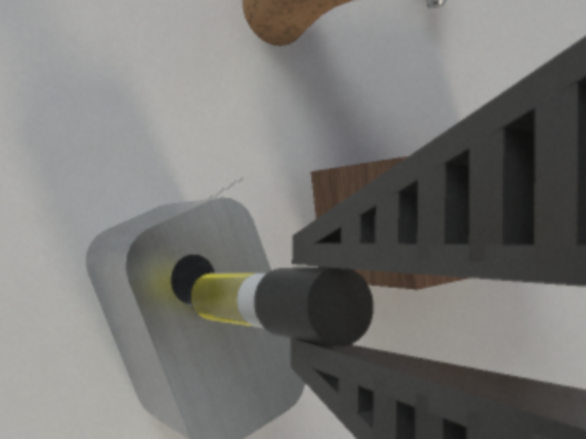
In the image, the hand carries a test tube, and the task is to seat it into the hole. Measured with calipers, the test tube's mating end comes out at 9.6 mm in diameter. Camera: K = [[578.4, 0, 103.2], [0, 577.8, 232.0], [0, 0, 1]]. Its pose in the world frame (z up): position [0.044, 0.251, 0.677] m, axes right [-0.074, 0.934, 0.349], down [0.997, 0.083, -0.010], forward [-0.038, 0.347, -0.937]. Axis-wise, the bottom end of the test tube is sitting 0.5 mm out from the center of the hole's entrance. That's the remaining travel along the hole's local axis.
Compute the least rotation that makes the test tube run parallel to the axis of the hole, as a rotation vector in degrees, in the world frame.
[-4, 3, 0]
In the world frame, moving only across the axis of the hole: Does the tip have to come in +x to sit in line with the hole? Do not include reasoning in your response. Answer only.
no
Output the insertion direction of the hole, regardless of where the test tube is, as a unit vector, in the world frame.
[0.00, 0.00, -1.00]
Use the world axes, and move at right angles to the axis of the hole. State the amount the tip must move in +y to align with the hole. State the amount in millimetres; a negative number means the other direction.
-3.9
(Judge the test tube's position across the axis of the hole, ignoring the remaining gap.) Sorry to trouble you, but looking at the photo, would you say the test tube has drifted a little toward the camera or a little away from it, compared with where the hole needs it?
away
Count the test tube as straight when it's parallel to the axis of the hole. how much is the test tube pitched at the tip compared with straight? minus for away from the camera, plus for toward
-4°
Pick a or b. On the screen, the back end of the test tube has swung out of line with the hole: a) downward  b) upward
b
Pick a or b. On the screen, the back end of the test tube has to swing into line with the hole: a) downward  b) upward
a
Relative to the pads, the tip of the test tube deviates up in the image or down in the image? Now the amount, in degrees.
down, 4 degrees
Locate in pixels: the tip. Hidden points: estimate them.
(209, 296)
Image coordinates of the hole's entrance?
(193, 279)
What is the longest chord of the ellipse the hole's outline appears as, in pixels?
51 px
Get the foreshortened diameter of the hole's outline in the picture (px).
45 px
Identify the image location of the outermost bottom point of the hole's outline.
(189, 304)
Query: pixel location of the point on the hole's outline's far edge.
(215, 283)
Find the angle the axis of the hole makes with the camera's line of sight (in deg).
30 degrees
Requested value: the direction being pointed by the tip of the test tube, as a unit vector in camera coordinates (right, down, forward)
[-0.29, 0.07, 0.95]
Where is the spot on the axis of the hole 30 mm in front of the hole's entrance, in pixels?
(286, 291)
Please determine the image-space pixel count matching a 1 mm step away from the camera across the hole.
4.2
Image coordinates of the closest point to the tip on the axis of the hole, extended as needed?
(194, 279)
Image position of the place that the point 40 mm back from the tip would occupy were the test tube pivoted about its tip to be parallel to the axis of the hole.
(353, 322)
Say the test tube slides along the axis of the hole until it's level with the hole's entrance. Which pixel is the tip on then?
(208, 296)
